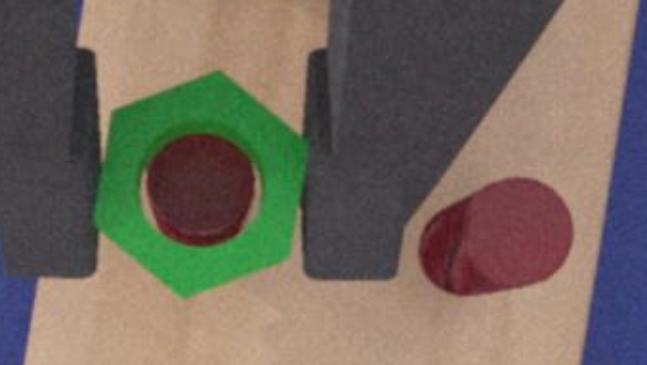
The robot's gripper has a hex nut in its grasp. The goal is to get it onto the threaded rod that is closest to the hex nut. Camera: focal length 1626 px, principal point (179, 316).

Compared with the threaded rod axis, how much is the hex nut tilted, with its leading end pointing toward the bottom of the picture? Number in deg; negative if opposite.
0

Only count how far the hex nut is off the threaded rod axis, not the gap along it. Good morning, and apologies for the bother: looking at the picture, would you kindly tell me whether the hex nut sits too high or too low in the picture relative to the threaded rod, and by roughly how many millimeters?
Too low, by 1.5 mm

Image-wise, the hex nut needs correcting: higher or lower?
Higher

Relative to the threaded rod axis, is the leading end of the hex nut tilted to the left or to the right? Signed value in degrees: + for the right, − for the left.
0

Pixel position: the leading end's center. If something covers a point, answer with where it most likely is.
(200, 192)

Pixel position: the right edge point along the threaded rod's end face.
(255, 179)

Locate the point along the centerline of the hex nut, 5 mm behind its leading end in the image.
(200, 187)

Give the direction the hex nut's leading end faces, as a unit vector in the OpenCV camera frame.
[0.01, 0.01, 1.00]

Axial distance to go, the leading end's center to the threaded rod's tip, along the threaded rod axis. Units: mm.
Can't tell exactly from nearly end-on: about 0 to 11 mm. A look from the side would settle it.

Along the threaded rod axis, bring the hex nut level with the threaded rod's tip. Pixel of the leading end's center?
(200, 197)

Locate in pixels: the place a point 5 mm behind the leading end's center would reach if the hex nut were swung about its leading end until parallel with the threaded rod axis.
(200, 187)
